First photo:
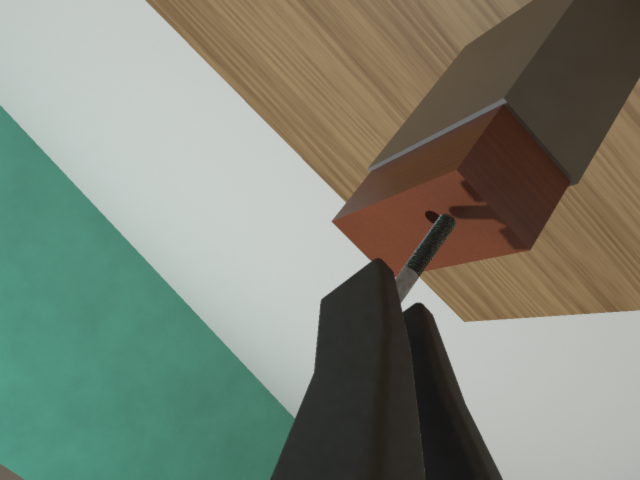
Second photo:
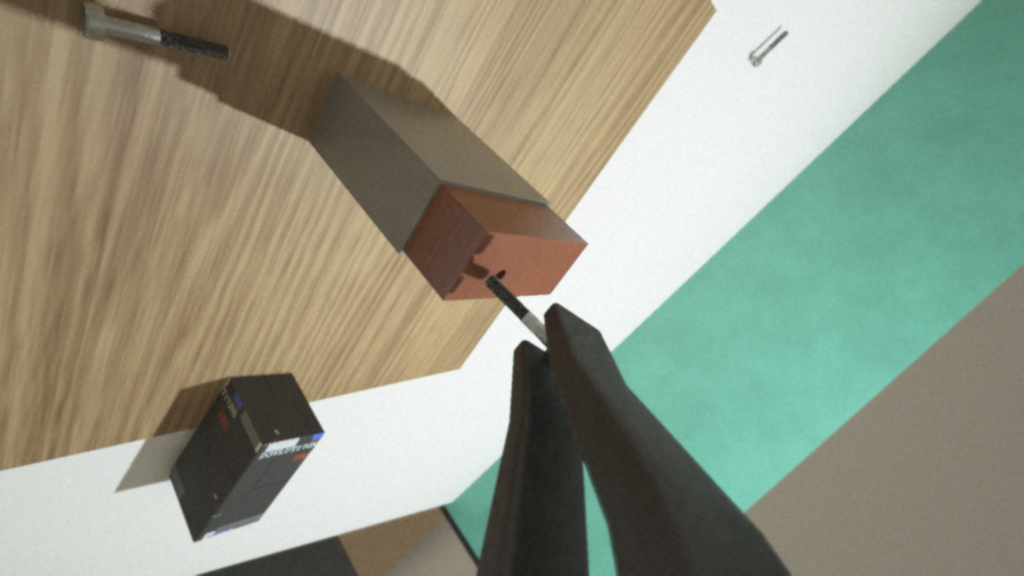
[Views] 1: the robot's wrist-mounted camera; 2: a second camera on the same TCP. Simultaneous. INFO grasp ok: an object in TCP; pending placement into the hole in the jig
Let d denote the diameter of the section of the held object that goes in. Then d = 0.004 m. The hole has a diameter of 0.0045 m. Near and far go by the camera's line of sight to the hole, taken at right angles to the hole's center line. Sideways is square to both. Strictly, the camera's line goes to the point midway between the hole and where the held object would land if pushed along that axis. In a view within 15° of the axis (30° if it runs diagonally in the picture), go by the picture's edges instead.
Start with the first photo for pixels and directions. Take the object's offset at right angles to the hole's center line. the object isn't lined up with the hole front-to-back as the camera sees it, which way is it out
forward, toward the camera
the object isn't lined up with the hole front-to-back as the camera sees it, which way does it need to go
back, away from the camera
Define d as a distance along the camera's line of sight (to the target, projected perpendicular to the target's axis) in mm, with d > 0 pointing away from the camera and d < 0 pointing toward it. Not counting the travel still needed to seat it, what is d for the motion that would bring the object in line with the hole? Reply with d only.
6.1
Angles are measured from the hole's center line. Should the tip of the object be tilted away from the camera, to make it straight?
Yes
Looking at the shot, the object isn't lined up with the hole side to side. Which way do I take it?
Left
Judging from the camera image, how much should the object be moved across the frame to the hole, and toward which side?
2.9 mm toward the left
